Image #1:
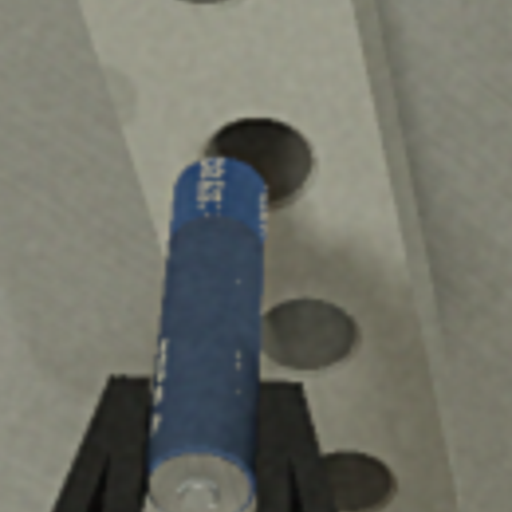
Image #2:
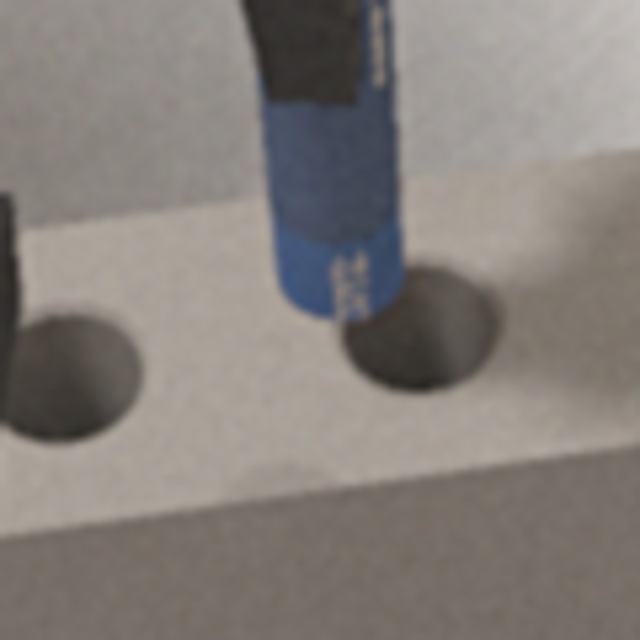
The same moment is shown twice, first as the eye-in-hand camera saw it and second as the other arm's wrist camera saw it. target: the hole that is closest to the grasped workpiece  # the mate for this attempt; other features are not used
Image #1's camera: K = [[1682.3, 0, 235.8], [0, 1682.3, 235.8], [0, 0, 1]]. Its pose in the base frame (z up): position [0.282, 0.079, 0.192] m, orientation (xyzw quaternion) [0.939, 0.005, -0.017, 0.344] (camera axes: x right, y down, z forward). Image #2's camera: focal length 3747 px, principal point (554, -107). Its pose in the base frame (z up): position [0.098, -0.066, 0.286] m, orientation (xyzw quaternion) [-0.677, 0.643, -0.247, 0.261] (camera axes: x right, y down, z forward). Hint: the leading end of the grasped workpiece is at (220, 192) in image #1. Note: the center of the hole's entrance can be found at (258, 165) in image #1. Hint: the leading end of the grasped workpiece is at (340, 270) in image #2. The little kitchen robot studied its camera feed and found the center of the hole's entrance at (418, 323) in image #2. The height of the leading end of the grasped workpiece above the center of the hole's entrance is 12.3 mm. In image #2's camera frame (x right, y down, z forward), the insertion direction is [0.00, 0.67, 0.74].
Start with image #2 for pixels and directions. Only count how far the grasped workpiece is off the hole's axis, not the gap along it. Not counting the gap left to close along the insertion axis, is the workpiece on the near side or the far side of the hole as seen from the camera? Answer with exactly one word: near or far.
near

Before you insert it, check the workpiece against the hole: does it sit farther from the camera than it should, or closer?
Closer

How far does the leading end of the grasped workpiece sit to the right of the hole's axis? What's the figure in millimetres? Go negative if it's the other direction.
-6

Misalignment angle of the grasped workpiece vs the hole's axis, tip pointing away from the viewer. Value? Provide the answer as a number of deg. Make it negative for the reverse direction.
0
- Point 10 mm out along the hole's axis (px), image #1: (255, 218)
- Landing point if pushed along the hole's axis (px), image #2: (346, 360)
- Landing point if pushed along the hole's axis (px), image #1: (224, 126)
